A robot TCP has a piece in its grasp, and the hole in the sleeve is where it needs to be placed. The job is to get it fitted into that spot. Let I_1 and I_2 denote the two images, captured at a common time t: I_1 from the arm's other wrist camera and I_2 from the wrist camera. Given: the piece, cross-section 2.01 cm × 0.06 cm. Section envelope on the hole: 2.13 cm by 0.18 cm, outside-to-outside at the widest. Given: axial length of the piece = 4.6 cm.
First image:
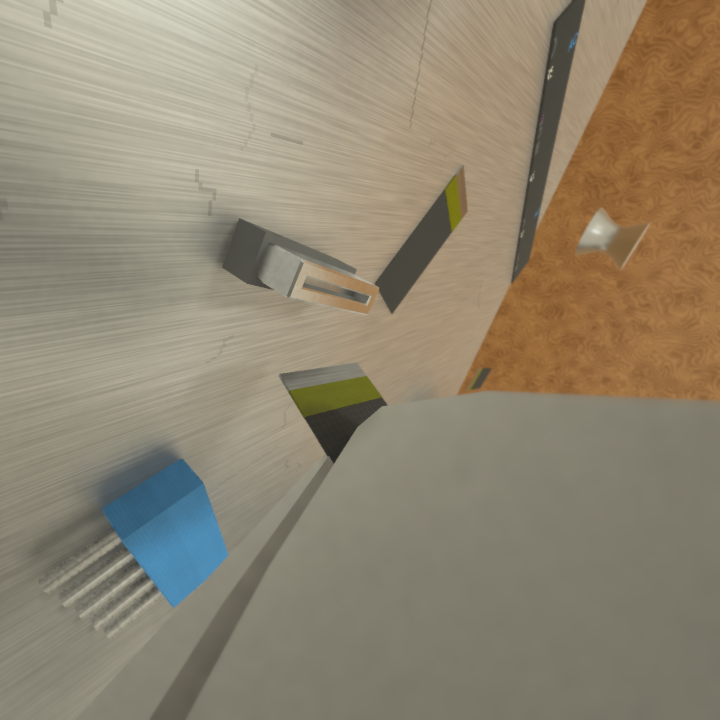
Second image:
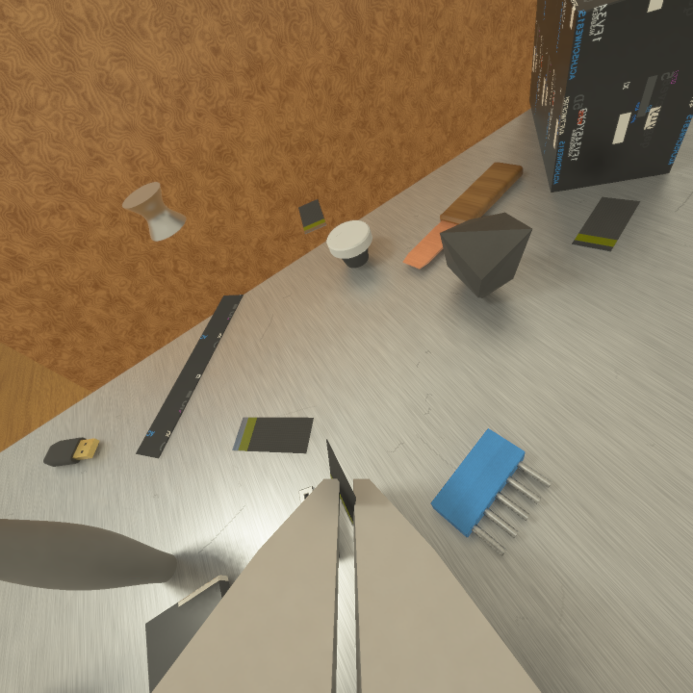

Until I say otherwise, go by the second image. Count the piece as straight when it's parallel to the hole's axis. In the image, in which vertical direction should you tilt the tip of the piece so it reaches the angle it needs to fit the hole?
Up
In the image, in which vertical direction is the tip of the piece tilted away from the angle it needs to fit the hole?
Down
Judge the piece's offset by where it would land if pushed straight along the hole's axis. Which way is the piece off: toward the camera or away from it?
Toward the camera, 10 mm.
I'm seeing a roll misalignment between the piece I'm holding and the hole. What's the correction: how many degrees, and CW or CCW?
13° CW
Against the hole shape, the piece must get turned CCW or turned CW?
CW
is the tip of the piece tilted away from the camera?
yes
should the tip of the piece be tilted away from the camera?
no
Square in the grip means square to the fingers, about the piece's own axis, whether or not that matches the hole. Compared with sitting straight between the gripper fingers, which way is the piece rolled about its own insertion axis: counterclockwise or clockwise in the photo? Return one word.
counterclockwise
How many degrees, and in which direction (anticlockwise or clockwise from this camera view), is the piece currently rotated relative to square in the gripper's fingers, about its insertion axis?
27°, anticlockwise
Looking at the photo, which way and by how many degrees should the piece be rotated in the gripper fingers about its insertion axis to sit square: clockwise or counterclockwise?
clockwise, 27°
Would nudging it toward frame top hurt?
Yes
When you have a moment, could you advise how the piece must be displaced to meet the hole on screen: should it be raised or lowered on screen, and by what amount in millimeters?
Lowered, 12 mm
